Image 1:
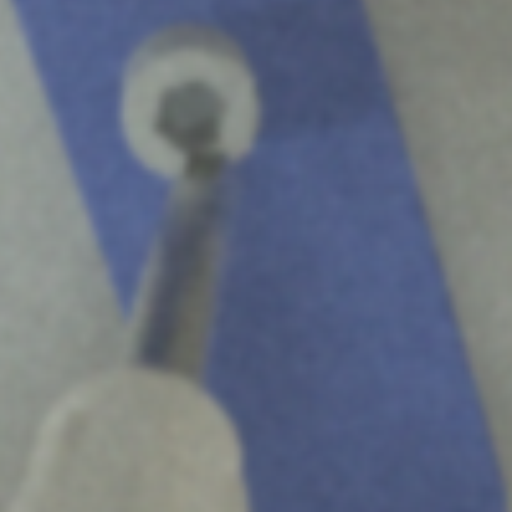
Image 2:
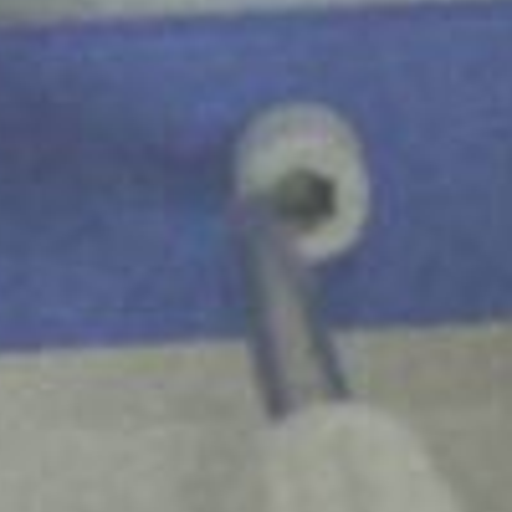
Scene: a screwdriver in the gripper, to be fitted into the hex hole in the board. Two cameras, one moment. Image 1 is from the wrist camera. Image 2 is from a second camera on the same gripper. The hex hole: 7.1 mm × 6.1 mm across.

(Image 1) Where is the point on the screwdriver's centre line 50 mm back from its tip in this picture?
(158, 383)
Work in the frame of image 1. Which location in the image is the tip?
(207, 180)
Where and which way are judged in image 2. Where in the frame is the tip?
(255, 224)
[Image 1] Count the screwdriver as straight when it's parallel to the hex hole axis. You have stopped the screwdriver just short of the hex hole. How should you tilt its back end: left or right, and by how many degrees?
Right, 7°
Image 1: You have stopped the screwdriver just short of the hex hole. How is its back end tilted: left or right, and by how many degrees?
Left, 7°
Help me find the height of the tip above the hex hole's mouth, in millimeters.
5.0 mm
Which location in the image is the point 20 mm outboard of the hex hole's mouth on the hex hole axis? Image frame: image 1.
(202, 187)
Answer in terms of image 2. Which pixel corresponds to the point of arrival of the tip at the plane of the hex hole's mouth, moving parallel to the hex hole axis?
(253, 203)
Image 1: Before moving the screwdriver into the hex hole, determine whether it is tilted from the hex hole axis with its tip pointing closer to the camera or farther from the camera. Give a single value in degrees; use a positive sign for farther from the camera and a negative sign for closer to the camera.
2
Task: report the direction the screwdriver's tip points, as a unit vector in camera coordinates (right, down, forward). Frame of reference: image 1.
[0.14, -0.47, 0.87]
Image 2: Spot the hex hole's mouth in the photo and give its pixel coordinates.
(302, 201)
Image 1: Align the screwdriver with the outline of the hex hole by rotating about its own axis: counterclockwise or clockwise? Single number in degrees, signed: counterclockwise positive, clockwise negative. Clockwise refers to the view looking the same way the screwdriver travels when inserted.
18
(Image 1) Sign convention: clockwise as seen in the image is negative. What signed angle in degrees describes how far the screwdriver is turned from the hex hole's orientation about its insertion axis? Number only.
-18
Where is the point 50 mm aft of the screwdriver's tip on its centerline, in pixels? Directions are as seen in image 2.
(311, 420)
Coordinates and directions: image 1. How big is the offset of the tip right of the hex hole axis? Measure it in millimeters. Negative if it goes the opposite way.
0.6
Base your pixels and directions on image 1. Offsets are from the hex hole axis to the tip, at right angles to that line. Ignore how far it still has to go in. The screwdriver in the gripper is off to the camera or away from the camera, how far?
Away from the camera, 4.4 mm.
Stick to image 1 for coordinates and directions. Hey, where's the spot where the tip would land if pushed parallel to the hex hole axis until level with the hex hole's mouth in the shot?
(205, 162)
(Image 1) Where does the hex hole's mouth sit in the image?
(191, 116)
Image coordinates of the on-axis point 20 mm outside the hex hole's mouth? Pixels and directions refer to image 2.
(313, 292)
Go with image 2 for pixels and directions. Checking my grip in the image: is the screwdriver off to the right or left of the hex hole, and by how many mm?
Left, 4.4 mm
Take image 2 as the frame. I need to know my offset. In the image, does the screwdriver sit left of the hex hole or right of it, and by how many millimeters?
Left of it, 4.4 mm
